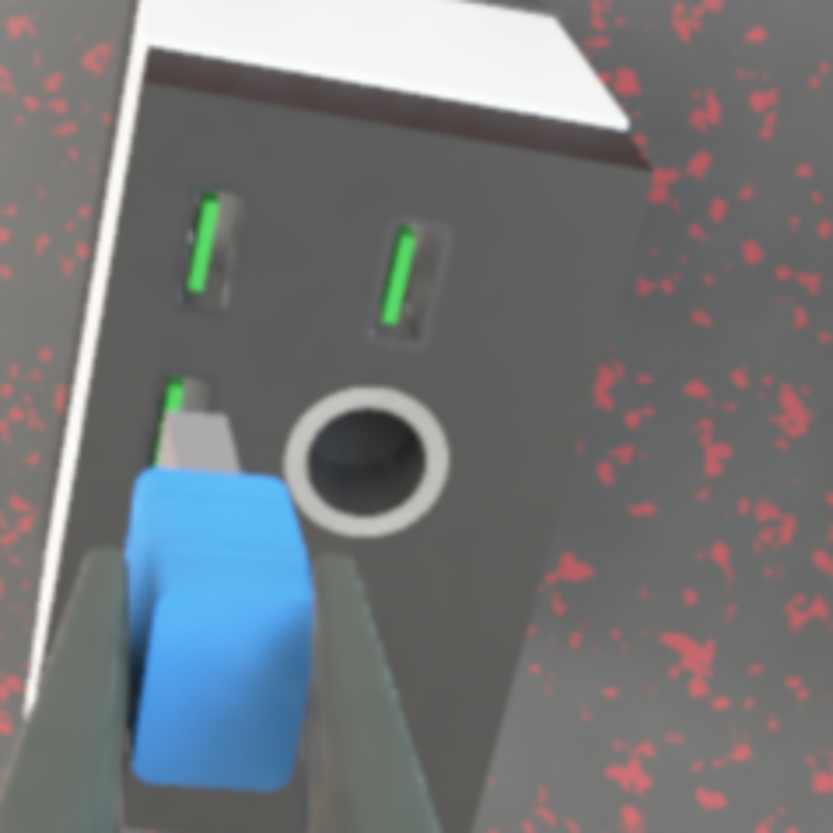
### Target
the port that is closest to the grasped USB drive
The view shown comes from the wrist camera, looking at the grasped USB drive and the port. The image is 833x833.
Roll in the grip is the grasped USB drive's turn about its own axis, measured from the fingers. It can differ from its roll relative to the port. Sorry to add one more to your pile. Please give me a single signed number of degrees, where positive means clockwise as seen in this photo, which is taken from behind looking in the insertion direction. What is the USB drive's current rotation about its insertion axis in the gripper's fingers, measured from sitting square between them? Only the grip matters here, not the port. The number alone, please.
7
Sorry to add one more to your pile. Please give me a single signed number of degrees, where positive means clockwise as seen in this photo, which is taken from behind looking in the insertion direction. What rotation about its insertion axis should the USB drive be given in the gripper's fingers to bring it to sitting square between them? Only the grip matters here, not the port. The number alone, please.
-7
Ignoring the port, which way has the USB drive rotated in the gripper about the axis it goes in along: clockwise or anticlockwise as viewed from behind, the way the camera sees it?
clockwise
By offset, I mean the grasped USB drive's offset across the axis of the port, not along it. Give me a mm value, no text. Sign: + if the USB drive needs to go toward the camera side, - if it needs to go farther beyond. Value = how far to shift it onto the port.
-5
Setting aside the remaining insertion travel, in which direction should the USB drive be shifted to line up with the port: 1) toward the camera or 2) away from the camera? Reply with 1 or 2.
2
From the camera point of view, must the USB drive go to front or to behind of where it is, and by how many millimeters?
To behind, 5 mm
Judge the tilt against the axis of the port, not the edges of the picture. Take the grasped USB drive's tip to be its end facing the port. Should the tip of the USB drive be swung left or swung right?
It should be swung right.
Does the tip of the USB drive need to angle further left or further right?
Further right
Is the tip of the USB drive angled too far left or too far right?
Too far left
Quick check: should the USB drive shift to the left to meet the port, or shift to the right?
It should shift to the right.
